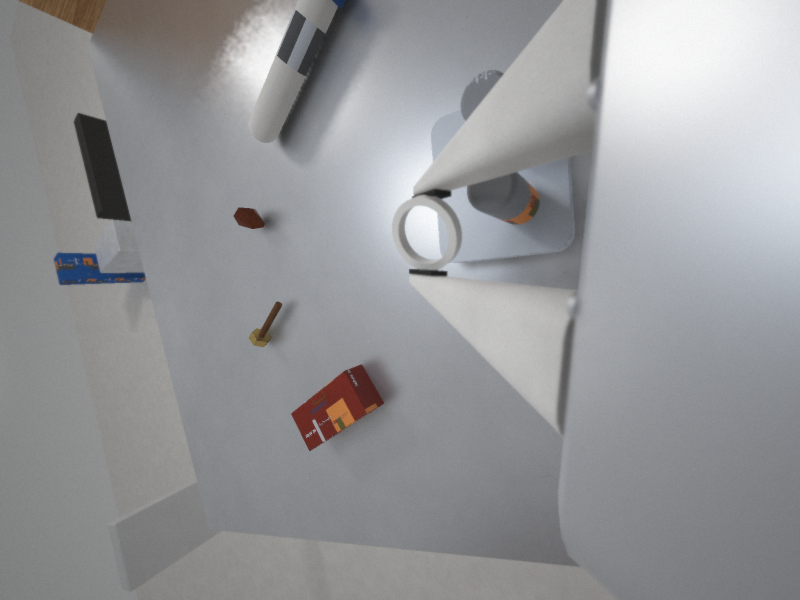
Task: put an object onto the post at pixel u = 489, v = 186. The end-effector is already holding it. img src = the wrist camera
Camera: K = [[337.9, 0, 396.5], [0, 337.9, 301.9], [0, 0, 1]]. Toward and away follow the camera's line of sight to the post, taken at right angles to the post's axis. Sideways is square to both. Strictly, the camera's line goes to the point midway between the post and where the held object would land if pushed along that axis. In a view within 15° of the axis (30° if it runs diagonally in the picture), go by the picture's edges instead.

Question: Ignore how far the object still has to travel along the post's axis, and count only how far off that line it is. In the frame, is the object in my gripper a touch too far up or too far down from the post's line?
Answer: down

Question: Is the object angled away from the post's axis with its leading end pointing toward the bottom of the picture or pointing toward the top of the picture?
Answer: Up

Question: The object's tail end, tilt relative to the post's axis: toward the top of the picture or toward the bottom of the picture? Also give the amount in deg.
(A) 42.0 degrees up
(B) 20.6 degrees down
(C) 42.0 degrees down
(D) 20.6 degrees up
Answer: B

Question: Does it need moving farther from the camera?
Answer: No.

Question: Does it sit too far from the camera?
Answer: Yes.
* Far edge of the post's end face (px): [471, 180]
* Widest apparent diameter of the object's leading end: 74 px
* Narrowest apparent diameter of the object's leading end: 61 px
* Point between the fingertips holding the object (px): [417, 236]
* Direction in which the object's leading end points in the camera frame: [0.57, -0.42, 0.70]
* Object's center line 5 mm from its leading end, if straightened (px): [422, 231]
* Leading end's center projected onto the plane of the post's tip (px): [436, 233]
